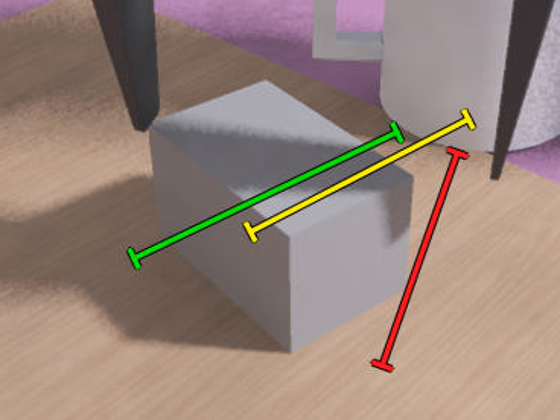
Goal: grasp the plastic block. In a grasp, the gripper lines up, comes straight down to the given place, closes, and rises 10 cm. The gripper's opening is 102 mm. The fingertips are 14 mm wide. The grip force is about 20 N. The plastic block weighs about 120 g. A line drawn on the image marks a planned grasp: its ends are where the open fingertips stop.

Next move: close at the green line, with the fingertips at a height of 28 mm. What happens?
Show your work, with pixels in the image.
Open fingertips: (134, 258) and (396, 132)
Way in: clear.
The fingers overlap it by 15 mm from their tips.
Width at the pads: 45 mm
Once gripped, the pads press on it head-on.
Weight: about 120 g
Center of mass: (277, 207), 1 mm horizontally from the middle of where it's gripped
The pads can hold that.
Answer: It's held firmly, and lifts cleanly.
